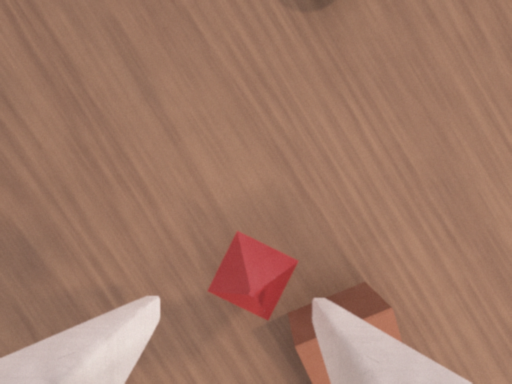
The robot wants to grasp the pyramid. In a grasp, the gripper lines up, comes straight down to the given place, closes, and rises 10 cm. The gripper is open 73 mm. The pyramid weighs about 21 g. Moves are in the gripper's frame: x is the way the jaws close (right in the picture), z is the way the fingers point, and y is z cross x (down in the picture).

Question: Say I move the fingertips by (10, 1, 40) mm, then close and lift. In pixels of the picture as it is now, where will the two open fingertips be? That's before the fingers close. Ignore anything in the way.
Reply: (198, 280) and (316, 281)

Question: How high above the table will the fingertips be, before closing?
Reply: 19 mm

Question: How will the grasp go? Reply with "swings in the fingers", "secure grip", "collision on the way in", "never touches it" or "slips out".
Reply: slips out

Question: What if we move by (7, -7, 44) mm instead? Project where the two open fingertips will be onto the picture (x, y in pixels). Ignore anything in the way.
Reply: (195, 264) and (310, 265)

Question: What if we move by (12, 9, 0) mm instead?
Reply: (184, 327) and (336, 329)

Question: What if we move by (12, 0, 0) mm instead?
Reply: (184, 308) and (337, 310)

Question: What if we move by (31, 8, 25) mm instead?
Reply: (230, 302) and (358, 304)

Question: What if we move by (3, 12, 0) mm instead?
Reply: (166, 331) and (317, 333)

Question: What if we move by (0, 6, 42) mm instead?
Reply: (183, 286) and (299, 288)
